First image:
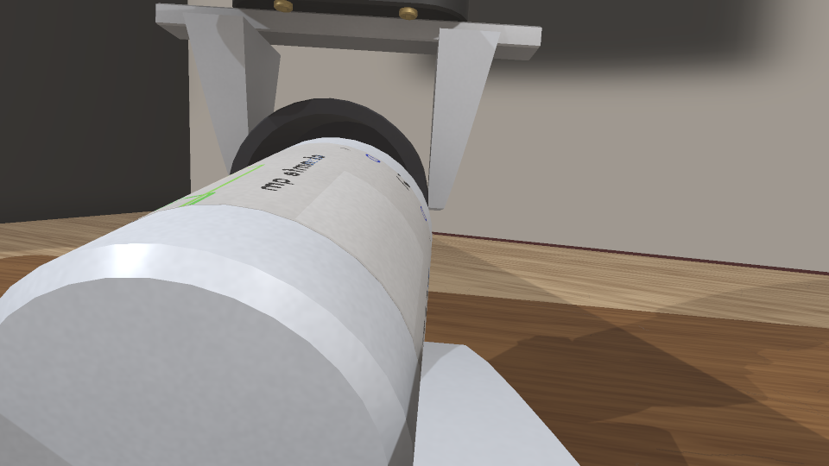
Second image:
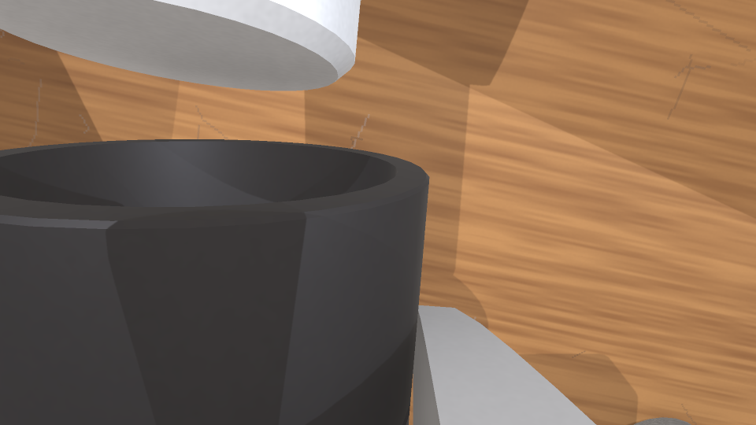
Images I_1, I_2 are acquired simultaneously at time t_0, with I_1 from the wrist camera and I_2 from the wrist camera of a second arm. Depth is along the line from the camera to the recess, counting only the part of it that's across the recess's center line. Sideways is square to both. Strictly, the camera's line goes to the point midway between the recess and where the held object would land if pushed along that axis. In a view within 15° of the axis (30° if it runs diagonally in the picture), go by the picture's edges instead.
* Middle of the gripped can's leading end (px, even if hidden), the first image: (339, 229)
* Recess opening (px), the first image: (327, 202)
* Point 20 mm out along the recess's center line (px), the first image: (307, 212)
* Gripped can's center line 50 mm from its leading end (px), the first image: (249, 364)
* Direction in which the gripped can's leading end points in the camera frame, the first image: [0.07, -0.32, 0.94]
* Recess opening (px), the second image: (215, 160)
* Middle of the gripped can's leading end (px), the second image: (184, 56)
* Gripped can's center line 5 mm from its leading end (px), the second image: (186, 15)
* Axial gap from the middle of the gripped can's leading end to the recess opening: 12 mm
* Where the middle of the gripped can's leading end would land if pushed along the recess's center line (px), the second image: (189, 153)
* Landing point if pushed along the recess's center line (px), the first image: (348, 221)

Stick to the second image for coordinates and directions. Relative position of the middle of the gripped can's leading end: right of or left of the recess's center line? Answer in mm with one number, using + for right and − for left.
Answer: -3

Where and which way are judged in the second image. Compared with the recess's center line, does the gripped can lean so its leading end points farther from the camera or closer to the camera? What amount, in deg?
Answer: Closer, 8°

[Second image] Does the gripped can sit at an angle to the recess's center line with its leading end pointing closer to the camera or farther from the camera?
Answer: Closer

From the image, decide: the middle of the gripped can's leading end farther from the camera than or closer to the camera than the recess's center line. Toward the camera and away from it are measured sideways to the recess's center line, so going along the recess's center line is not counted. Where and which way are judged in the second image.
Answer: Farther

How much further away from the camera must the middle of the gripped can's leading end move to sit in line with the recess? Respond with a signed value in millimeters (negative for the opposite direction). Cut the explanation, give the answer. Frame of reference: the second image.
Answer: -7

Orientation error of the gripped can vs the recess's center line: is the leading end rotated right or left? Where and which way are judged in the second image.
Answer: Left

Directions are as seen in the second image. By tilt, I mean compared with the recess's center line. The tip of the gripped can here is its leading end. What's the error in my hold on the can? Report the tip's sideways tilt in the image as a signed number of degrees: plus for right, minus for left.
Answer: -6°

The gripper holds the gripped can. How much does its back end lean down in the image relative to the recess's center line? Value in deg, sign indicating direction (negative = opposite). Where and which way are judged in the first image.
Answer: 10

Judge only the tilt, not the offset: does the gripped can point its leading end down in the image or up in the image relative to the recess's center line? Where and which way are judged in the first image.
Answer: Up
